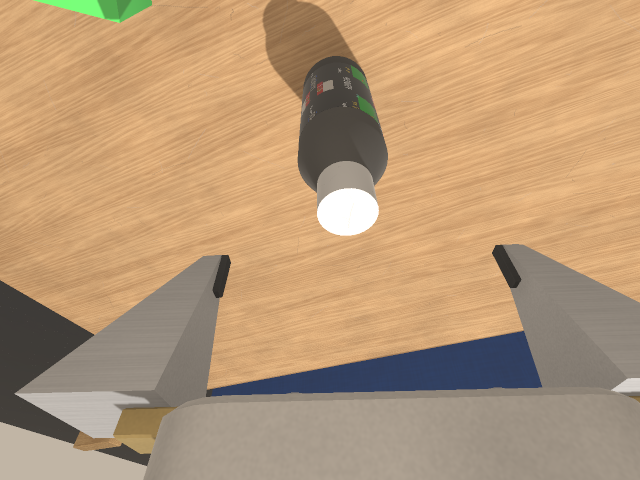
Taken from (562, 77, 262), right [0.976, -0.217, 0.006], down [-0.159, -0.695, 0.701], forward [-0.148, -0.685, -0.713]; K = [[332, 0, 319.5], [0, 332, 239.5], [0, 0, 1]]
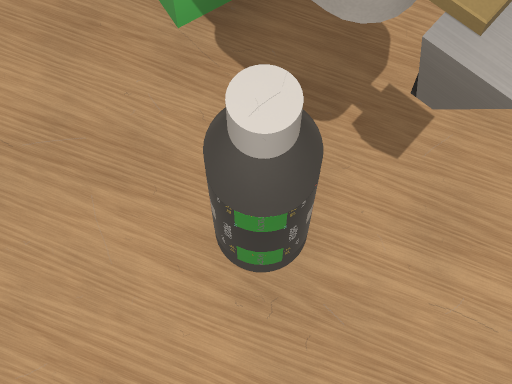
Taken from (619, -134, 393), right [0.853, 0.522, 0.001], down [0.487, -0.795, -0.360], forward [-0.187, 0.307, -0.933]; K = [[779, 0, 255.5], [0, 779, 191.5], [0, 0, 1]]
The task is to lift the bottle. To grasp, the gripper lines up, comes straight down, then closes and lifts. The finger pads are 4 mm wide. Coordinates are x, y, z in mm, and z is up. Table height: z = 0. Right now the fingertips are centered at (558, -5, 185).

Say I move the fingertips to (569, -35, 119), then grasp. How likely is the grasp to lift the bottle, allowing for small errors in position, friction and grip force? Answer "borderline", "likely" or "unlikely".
unlikely

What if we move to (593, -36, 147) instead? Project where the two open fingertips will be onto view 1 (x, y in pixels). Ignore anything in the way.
(341, 229) and (532, 222)

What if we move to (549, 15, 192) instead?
(171, 235) and (482, 223)

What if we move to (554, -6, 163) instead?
(233, 220) and (461, 211)

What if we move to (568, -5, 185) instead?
(258, 253) and (526, 243)

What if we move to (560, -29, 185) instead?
(261, 298) and (491, 290)

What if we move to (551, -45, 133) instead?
(266, 237) and (431, 231)

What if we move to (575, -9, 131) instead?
(290, 170) and (486, 161)
